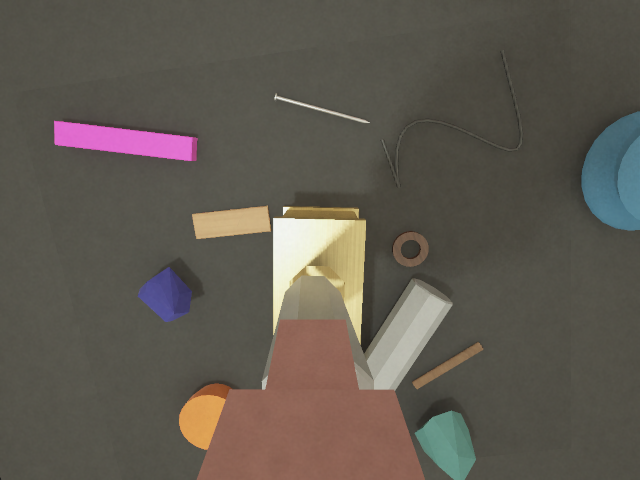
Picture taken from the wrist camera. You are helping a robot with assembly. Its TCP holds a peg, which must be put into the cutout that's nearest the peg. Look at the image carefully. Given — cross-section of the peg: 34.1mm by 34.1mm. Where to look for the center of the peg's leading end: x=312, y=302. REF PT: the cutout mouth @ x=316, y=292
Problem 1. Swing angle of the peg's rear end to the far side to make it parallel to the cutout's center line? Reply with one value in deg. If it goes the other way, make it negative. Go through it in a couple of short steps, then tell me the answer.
If it were straight, the peg would be seen about 21° from end-on
It's seen about 14° from end-on
Its rear end leans 21 - 14 = 7° to the near side, so its leading end points to the far side
=> 7
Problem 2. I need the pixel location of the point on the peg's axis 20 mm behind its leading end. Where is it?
x=313, y=311
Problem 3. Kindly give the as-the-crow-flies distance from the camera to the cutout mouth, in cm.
26.6 cm
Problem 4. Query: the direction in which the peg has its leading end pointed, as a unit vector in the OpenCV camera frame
[-0.03, -0.09, 1.00]
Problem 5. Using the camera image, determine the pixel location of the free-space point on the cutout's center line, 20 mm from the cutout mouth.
x=316, y=303
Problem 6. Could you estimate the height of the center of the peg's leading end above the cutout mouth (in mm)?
21.5
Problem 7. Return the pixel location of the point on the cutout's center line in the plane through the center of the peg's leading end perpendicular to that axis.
x=316, y=304
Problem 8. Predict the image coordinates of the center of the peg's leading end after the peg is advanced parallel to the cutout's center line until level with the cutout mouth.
x=313, y=290
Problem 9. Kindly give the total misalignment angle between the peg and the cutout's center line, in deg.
7
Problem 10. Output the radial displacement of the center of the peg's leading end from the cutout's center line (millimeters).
2.5
